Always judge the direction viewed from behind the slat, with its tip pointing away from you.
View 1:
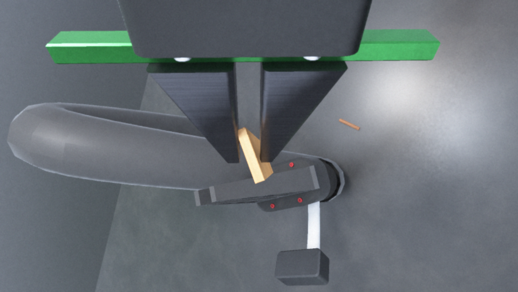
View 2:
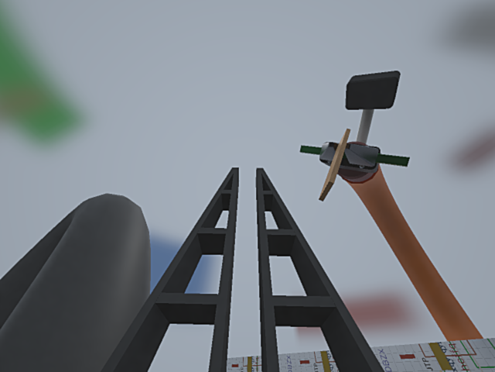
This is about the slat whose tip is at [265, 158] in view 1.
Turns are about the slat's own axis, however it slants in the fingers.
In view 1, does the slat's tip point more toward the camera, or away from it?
Away
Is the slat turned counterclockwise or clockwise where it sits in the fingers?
Counterclockwise
